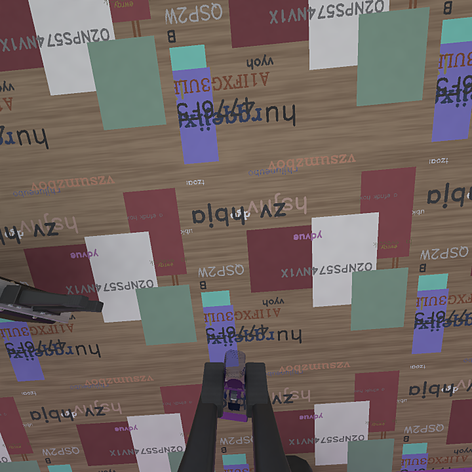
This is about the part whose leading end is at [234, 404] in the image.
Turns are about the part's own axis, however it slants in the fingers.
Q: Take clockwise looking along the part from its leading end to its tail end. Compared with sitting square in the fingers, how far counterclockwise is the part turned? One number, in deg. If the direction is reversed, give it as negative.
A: 6.8
